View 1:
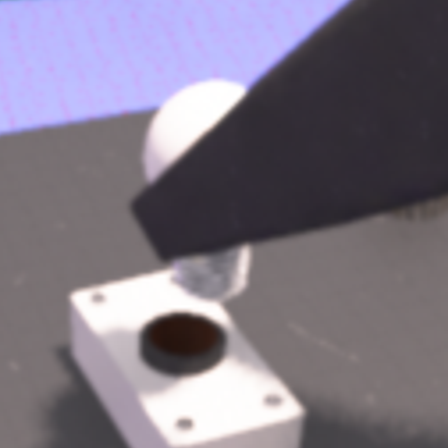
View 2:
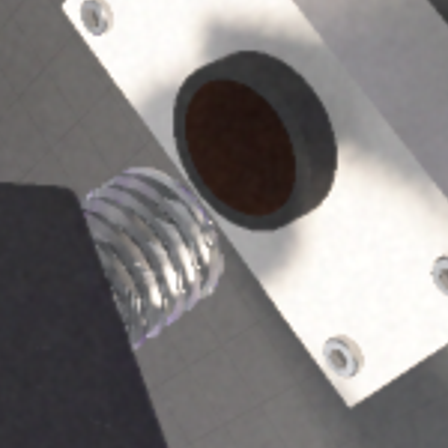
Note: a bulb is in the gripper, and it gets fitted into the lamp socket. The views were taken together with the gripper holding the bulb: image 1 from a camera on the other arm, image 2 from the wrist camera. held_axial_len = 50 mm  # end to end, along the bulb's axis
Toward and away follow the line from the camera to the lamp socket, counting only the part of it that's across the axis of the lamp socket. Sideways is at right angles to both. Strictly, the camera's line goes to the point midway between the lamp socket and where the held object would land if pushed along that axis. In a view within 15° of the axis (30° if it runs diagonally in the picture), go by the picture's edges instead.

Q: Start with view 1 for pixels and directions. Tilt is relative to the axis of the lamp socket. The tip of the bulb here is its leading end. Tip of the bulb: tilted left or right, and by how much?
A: Right by 3°
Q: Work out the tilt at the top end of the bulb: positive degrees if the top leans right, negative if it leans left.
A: -3°
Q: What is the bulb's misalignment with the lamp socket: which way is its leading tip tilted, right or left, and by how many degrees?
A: Right, 3 degrees
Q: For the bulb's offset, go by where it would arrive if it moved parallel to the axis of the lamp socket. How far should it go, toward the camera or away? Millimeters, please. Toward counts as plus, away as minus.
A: -3.5 mm
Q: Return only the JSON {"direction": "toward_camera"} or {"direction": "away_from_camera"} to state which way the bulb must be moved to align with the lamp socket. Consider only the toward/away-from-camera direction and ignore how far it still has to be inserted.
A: {"direction": "away_from_camera"}
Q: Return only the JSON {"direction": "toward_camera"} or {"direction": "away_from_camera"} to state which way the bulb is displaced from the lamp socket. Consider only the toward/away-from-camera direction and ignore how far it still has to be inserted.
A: {"direction": "toward_camera"}
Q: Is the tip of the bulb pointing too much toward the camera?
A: No
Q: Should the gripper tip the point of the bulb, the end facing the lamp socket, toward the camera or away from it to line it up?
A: Toward the camera
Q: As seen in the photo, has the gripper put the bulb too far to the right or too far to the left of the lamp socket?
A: It has put it too far to the right.
